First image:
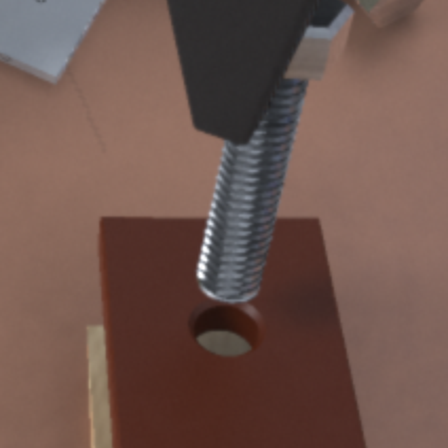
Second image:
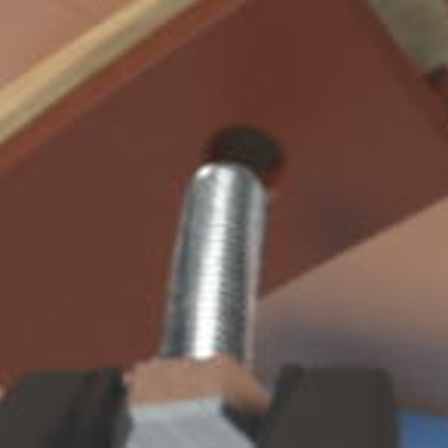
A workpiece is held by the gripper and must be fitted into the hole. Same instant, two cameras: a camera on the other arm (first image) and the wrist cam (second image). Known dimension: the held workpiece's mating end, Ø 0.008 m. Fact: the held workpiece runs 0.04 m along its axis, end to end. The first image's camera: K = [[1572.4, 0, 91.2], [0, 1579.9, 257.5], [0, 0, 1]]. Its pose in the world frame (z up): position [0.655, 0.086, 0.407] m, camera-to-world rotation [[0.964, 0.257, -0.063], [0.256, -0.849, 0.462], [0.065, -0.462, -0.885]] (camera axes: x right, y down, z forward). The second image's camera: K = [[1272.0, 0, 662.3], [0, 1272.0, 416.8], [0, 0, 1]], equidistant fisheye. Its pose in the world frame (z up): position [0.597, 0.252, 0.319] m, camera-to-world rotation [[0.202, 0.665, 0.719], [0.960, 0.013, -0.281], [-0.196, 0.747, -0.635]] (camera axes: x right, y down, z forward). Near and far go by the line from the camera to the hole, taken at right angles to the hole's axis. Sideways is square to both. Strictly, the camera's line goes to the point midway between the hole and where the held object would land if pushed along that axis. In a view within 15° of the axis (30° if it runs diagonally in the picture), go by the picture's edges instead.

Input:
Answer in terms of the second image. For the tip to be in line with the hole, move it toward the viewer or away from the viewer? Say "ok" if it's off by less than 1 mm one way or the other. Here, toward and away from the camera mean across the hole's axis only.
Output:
ok

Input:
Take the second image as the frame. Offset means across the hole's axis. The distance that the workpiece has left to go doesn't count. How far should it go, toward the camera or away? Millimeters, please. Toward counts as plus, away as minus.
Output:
-0.8 mm

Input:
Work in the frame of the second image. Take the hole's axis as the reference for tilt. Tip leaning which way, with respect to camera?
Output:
Away from the camera.

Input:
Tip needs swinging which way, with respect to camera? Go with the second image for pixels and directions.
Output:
Toward the camera.

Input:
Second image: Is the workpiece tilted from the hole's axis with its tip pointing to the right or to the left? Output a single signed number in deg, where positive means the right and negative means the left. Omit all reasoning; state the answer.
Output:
-8
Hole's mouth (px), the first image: [227, 326]
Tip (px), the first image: [227, 284]
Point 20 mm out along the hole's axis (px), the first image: [247, 215]
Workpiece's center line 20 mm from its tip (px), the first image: [257, 150]
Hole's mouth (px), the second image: [244, 165]
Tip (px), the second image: [226, 196]
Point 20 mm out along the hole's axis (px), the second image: [196, 278]
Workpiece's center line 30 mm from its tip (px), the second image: [200, 390]
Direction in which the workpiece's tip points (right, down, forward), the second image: [-0.20, -0.66, 0.73]
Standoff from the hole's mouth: 7.5 mm
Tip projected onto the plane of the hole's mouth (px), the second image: [243, 157]
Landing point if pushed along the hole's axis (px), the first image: [220, 323]
